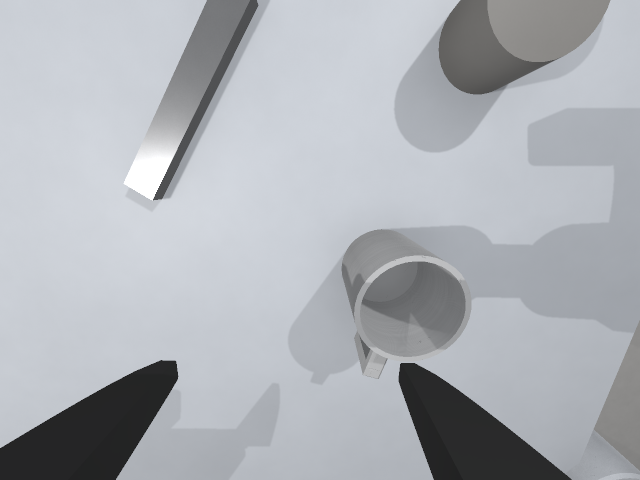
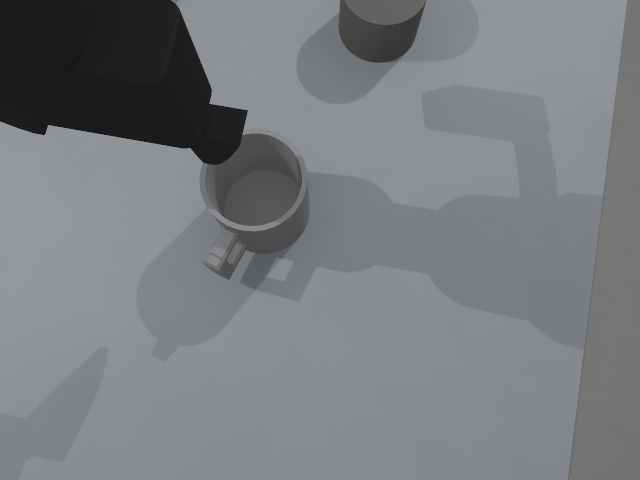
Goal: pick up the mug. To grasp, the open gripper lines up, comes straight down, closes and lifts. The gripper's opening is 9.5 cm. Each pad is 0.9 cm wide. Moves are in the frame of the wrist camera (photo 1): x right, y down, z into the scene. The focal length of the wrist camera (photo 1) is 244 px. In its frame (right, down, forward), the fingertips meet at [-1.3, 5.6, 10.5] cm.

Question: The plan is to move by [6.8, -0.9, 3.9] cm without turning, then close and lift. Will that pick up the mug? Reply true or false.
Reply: false

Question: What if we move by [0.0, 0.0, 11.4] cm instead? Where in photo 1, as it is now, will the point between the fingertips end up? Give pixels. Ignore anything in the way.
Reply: [305, 302]

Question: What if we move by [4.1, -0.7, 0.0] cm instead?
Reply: [383, 353]

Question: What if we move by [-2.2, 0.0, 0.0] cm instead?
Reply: [238, 370]

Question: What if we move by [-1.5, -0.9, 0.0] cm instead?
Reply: [253, 349]
